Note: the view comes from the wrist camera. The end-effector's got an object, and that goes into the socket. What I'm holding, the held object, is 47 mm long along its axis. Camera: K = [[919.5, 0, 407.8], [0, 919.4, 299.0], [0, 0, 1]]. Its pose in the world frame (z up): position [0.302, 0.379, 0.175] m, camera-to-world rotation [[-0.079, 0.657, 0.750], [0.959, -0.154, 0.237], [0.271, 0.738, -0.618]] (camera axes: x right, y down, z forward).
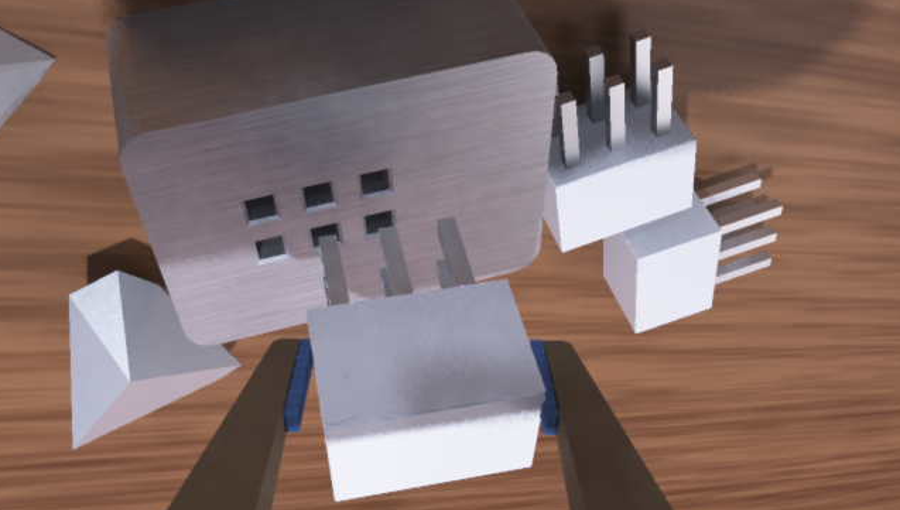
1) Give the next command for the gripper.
Tilt the object's tail end 5 degrees to the right, pivoting on its leading end. Twist it 2 degrees anticlockwise, as seen from its tail end. Move the object 10.4 mm to the left and 3.9 mm nearer to the camera. Then guide it straight in.
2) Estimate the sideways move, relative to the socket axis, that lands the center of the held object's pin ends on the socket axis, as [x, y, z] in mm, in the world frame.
[-1.0, -11.1, 0.0]
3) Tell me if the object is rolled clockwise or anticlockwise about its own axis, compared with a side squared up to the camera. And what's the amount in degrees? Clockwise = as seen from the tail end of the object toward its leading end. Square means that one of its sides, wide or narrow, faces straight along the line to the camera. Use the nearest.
8 degrees clockwise
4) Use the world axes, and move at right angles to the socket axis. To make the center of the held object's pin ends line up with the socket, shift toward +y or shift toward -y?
-y
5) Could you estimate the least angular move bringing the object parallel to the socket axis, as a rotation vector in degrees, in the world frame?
[-5, -1, 0]
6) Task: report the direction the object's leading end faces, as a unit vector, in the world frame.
[-0.01, 0.08, -1.00]
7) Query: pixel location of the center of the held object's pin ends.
x=388, y=253
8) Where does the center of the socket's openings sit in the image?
x=322, y=217
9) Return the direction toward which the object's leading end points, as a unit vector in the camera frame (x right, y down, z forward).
[-0.19, -0.76, 0.63]
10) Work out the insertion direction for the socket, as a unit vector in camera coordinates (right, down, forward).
[-0.27, -0.74, 0.62]
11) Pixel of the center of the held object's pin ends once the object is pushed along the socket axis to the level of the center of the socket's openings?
x=373, y=214
